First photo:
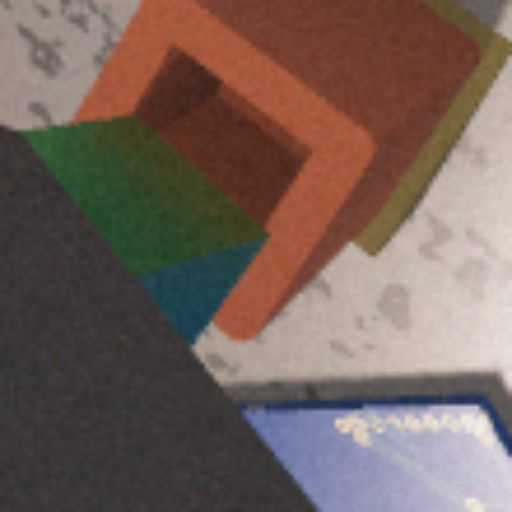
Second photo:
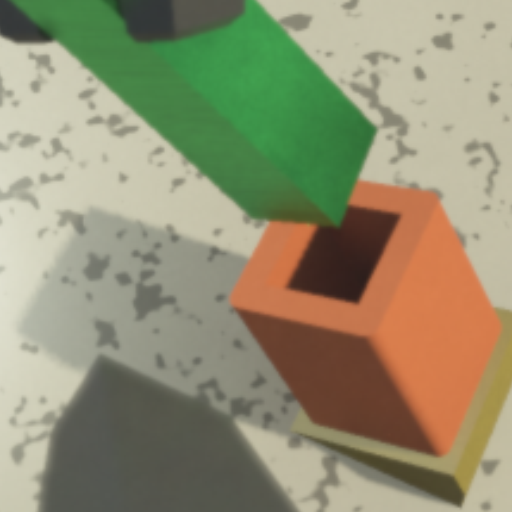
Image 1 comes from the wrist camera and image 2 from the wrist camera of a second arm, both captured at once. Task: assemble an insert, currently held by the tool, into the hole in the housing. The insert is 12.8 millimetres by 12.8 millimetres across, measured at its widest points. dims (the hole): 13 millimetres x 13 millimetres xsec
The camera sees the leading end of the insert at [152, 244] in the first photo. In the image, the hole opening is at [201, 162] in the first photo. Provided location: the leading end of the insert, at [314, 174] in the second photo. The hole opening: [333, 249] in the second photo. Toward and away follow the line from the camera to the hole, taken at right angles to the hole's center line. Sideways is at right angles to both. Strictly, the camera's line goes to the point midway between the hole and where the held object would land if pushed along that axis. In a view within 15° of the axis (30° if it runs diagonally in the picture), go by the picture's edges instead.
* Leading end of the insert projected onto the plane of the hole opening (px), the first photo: [219, 192]
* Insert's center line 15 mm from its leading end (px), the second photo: [242, 103]
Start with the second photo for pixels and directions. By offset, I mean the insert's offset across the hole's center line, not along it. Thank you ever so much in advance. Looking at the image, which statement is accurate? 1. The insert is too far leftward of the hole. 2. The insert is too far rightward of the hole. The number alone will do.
2
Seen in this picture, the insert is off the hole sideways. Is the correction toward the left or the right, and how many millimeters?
Toward the left, 2.5 mm
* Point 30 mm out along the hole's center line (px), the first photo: [5, 304]
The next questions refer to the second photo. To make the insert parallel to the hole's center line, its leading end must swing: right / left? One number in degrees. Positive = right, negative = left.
-12
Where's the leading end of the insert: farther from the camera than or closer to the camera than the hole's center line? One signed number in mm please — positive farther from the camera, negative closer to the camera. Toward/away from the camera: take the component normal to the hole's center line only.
0.7
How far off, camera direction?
0.7 mm too far from the camera.
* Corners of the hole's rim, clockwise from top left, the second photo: [310, 197], [402, 213], [358, 304], [264, 284]
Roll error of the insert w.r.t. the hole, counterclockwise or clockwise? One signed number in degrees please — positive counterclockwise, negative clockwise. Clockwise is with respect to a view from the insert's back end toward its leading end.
0
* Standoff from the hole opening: 11.8 mm
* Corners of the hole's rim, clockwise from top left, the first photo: [173, 42], [313, 150], [229, 281], [95, 172]
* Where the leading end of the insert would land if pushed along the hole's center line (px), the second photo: [349, 234]
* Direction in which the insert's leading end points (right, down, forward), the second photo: [0.55, 0.57, 0.61]
